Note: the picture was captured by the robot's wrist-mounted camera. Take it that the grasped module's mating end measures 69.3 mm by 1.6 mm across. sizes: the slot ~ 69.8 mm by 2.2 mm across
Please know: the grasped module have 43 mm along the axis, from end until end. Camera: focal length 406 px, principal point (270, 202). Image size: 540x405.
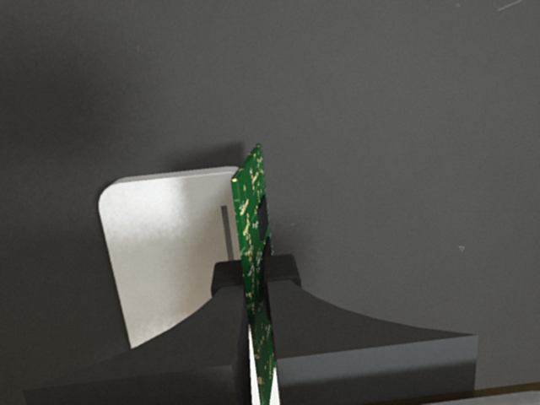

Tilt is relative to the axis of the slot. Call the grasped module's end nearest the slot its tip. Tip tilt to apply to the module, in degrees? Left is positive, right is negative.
+10°
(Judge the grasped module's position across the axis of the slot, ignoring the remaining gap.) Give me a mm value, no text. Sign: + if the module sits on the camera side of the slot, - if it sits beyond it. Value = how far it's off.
22
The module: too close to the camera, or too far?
Too close
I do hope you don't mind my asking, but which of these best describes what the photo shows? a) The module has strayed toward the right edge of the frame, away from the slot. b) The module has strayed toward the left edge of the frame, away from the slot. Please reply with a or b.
a
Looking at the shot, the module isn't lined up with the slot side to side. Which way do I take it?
Left
